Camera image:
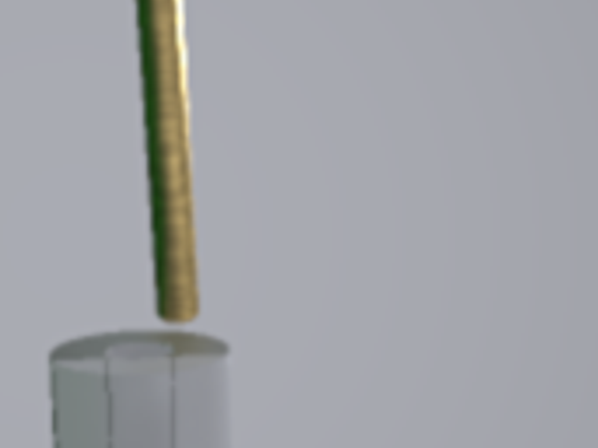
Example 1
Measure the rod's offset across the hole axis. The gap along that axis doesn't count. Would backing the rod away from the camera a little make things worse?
Yes

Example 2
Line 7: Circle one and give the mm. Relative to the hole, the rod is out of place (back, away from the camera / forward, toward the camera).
Back, away from the camera, 10.0 mm

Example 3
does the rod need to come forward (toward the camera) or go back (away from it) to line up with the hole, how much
forward, 10.0 mm

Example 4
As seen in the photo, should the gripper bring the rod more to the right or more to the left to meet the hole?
It should bring it more to the left.

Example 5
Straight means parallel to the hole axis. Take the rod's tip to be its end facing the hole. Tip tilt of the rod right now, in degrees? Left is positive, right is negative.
-2°
